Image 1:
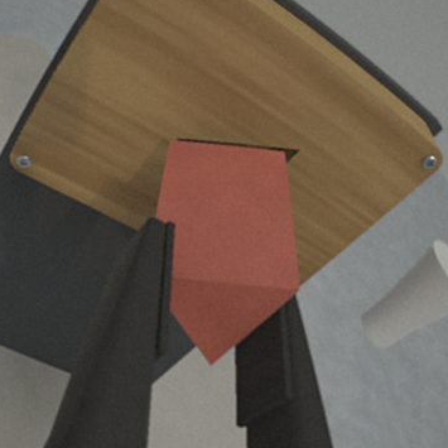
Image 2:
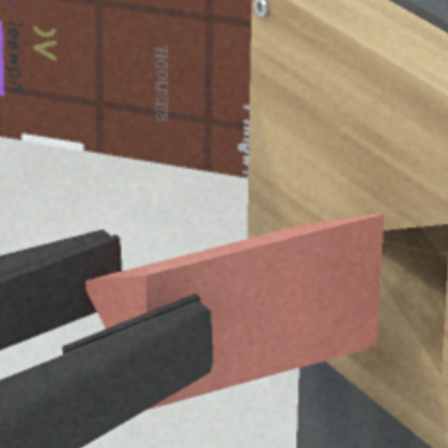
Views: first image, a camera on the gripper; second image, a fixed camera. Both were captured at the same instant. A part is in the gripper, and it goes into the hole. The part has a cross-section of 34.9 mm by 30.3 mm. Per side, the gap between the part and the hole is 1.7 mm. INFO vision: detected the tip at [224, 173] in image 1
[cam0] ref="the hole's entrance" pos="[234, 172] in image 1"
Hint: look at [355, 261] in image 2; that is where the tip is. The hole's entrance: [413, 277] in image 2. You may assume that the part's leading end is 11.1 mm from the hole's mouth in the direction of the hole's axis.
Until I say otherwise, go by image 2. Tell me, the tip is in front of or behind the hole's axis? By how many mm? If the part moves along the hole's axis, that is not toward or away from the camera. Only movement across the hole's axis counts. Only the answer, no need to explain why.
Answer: Behind, 3.4 mm

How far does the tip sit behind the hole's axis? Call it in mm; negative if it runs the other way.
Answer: 3.4

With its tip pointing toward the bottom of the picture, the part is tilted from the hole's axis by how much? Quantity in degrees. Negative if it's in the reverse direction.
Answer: 2

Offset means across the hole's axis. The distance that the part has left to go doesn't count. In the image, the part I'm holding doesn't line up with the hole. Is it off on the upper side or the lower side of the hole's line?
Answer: upper

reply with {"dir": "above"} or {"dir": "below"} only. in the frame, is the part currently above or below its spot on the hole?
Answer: {"dir": "above"}

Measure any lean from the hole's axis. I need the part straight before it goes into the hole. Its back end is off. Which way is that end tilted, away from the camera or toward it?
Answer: Away from the camera.

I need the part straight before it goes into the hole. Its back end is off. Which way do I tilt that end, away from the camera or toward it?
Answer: Toward the camera.

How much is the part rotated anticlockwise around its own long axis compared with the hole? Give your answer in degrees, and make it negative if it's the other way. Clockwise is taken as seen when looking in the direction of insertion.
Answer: 1
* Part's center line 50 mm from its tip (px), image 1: [219, 283]
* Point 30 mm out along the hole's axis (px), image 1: [237, 230]
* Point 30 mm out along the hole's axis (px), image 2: [305, 312]
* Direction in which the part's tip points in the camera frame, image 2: [0.93, -0.20, 0.32]
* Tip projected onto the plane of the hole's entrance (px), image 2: [394, 248]
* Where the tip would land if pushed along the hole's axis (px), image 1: [223, 153]

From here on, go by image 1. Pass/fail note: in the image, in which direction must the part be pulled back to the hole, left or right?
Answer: Right

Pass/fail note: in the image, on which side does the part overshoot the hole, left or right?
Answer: Left

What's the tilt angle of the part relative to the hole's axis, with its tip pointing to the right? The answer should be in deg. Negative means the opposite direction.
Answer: 2
